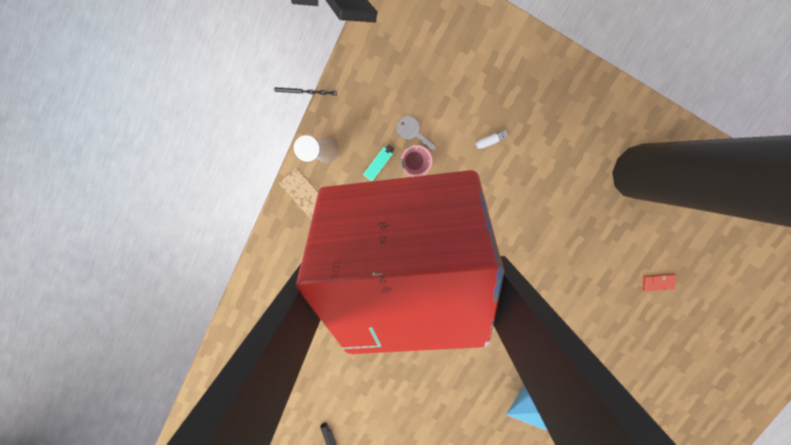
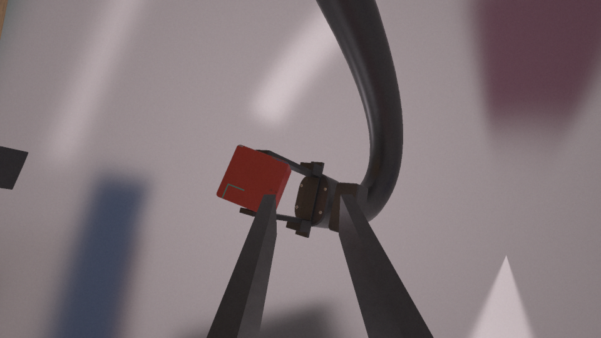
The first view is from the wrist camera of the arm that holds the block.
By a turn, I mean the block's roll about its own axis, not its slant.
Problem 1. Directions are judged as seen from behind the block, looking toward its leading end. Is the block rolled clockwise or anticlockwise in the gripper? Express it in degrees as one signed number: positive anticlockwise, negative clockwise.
8
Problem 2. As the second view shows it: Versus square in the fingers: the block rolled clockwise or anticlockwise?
Clockwise
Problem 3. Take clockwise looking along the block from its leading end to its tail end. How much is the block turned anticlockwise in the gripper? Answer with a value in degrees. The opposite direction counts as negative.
-8
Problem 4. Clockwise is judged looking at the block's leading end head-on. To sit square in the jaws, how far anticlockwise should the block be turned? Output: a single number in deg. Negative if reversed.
8
